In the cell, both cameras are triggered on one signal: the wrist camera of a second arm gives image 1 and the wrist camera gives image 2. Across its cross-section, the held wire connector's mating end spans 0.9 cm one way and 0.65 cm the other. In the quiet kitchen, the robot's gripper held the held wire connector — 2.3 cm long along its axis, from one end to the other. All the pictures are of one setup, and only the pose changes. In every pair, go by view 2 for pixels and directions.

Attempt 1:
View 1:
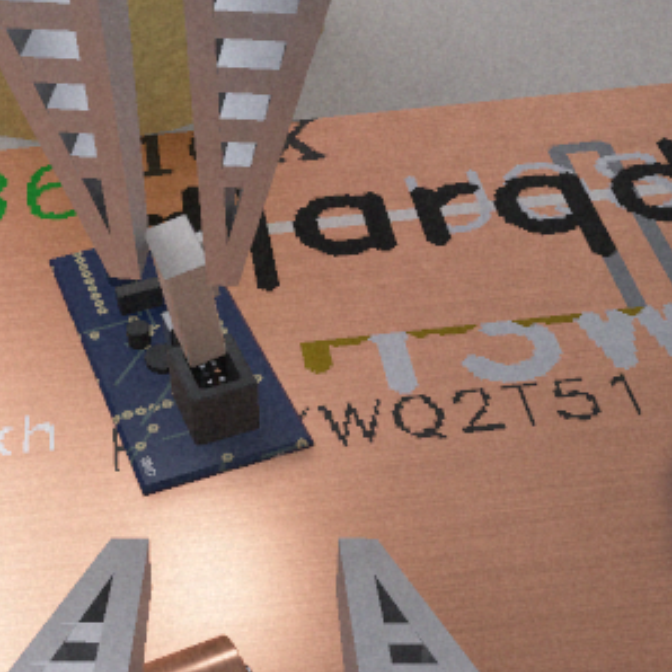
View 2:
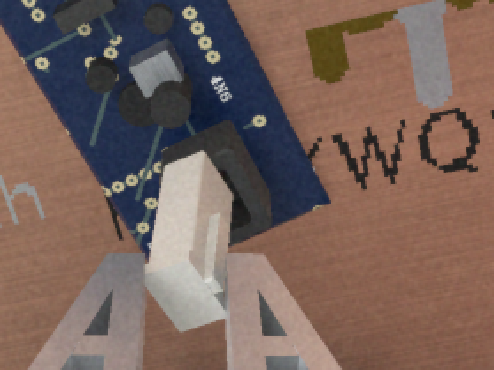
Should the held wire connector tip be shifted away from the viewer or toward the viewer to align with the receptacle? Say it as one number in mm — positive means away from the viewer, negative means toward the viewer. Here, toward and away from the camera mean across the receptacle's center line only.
+4.3

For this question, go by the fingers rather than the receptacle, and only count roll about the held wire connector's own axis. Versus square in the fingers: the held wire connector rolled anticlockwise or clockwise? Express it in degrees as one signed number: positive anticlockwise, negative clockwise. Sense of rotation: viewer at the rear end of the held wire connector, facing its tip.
+29.0

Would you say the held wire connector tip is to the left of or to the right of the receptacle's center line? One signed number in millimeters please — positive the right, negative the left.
-2.5
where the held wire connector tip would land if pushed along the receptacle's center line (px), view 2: [199, 176]
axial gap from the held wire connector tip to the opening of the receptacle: 1.2 mm

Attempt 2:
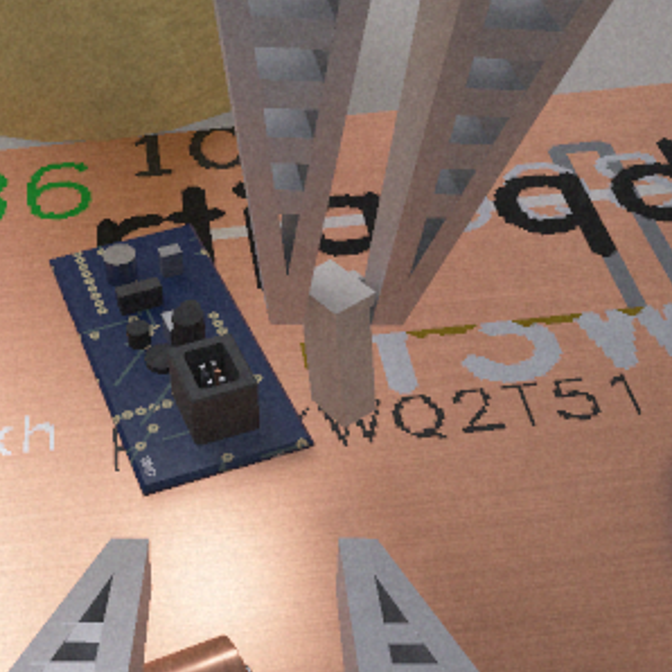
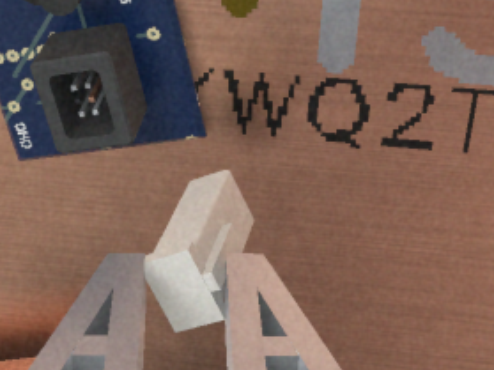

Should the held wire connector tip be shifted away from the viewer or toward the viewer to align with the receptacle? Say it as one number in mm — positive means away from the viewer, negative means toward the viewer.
-6.2

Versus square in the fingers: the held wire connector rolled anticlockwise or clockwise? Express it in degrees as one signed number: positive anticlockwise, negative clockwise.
+26.6

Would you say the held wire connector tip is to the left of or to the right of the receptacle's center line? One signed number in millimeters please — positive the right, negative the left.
+22.7
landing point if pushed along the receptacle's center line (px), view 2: [222, 199]
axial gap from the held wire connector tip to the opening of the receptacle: 0.6 mm

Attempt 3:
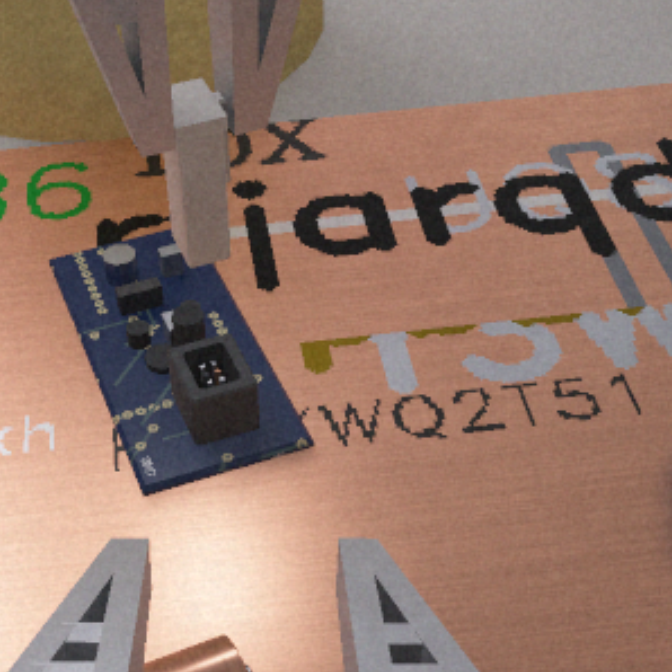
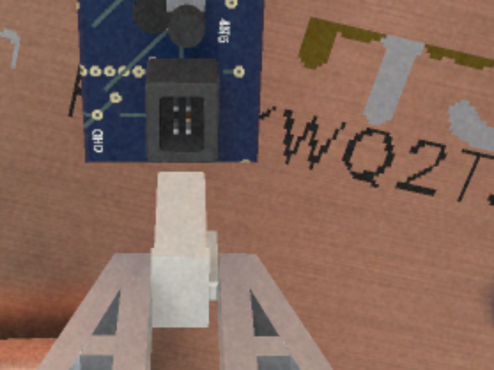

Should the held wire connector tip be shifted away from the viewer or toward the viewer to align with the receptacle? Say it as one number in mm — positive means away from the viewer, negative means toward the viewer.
0.0

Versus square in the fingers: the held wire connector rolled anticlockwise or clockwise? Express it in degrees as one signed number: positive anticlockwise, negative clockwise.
0.0

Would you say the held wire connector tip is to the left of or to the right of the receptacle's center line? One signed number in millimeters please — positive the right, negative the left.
0.0
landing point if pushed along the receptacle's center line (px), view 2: [182, 124]
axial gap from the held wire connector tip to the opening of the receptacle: 23.5 mm

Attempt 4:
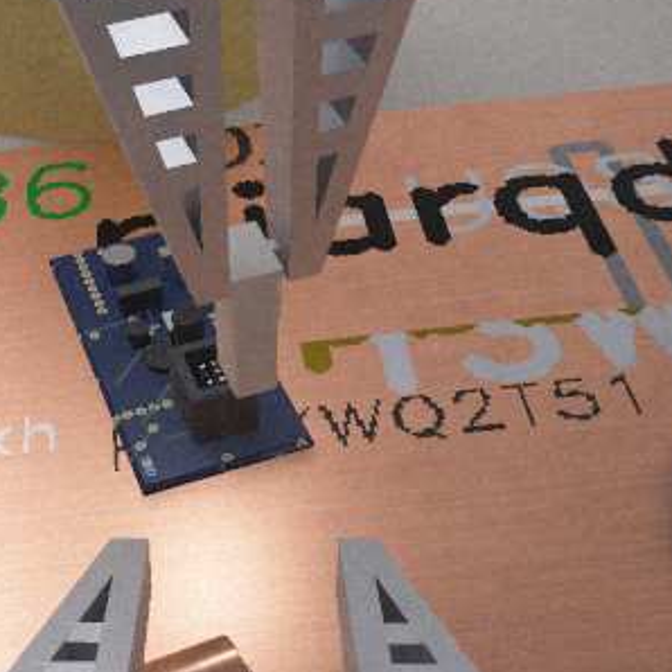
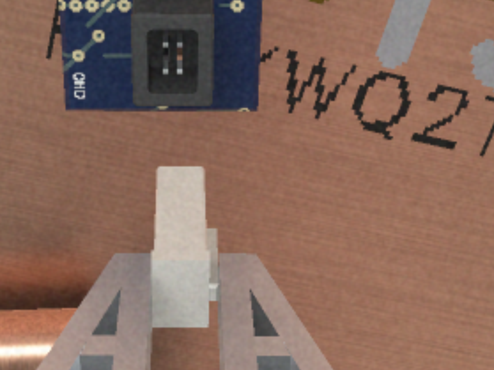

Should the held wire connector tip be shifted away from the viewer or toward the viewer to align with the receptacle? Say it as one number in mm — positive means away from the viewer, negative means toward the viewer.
-15.0

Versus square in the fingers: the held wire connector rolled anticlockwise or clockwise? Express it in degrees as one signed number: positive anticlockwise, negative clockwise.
0.0

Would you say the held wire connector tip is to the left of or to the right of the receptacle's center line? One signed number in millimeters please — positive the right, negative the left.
+1.5
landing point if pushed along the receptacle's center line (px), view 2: [180, 156]
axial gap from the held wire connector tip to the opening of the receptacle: 10.6 mm
